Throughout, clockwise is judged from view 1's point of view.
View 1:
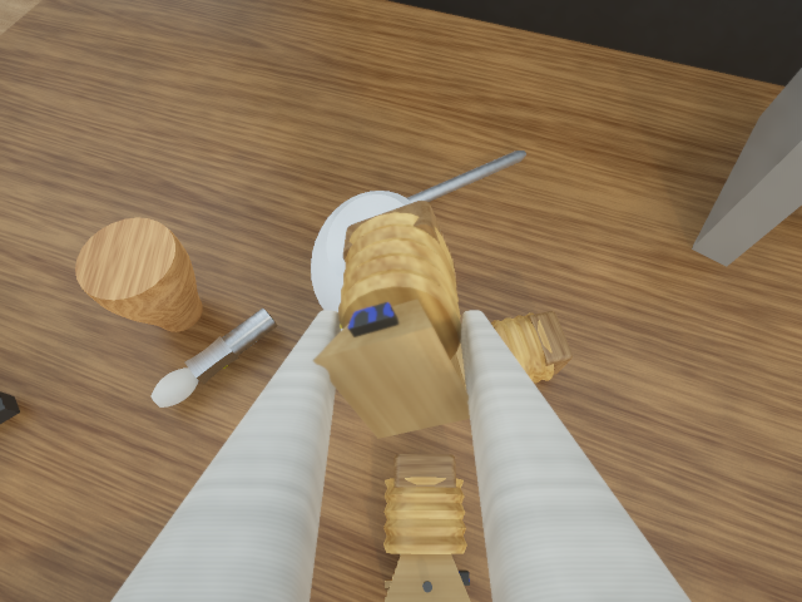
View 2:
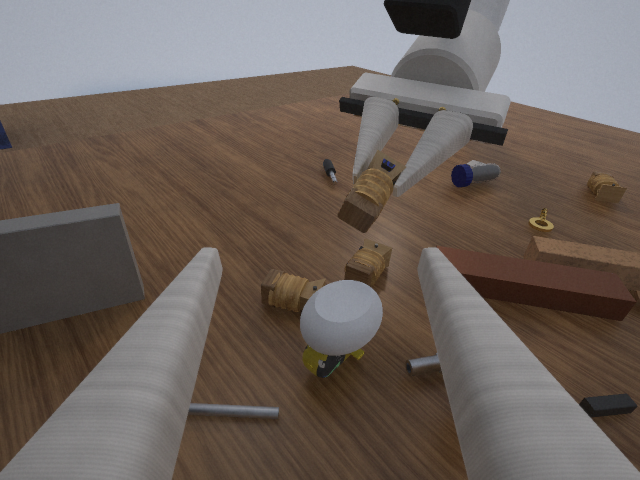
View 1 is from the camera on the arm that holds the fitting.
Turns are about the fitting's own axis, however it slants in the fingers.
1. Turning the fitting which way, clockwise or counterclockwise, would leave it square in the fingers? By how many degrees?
clockwise, 22°

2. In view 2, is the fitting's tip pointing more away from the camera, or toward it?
toward

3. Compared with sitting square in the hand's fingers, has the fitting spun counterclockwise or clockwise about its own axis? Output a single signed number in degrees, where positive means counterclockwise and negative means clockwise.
22
